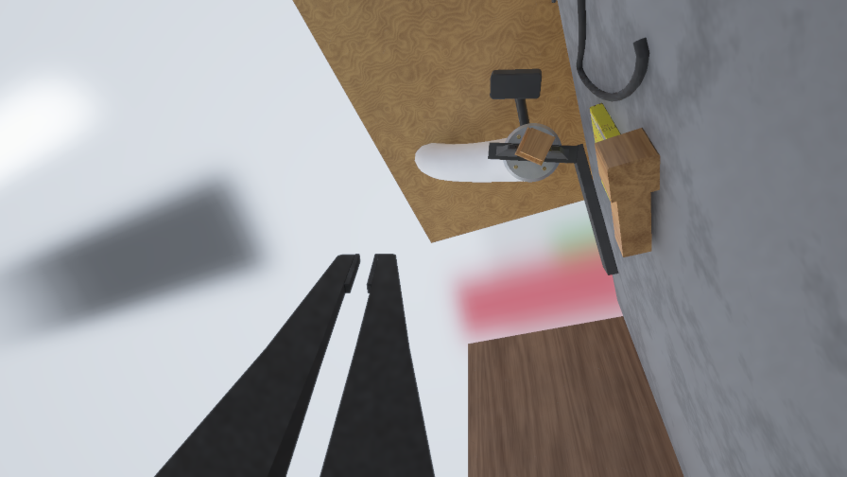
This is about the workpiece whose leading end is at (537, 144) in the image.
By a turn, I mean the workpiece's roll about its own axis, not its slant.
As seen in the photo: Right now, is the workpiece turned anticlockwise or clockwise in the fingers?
clockwise
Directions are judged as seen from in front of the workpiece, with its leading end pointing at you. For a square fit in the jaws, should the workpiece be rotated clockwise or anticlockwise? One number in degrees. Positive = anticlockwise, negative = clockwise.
20
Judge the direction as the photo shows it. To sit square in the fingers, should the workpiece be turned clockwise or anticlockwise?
anticlockwise
